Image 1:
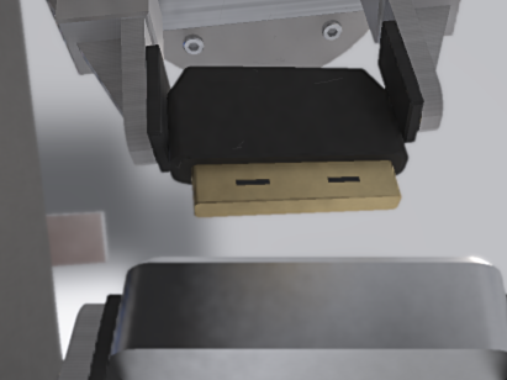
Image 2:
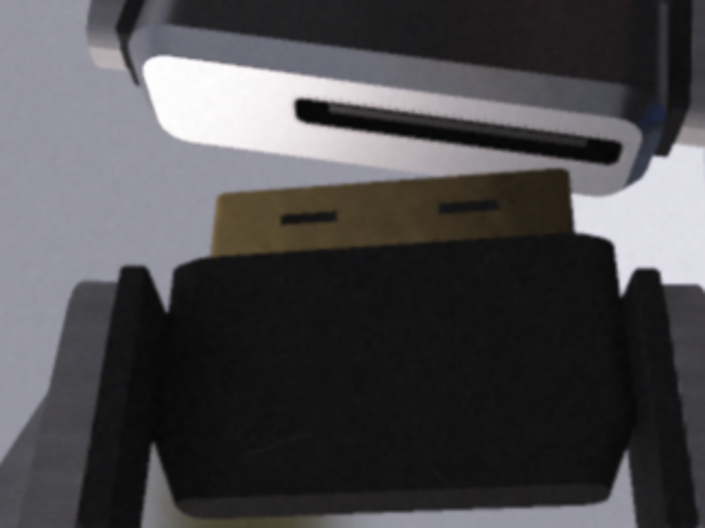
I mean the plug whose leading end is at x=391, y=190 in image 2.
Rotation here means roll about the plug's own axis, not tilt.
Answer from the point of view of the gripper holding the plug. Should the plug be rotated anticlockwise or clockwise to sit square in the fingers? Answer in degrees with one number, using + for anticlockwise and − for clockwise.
-8

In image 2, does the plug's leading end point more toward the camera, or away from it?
away

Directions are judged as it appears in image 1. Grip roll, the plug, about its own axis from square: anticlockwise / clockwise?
clockwise
